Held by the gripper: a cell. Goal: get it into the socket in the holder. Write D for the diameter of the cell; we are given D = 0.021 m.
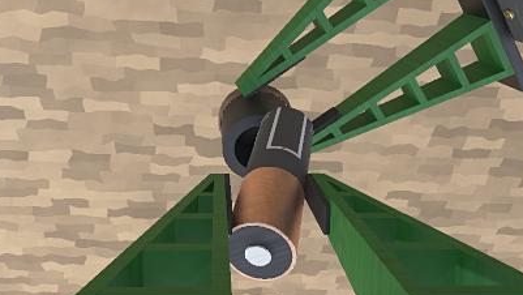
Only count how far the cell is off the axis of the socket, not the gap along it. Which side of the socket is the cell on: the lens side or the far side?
the lens side
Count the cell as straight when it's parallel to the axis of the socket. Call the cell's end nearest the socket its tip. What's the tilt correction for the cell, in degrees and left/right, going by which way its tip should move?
13° left
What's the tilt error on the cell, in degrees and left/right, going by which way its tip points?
13° right
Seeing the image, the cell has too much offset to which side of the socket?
The right
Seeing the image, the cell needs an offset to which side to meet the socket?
The left
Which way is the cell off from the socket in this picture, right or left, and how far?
Right, 12 mm
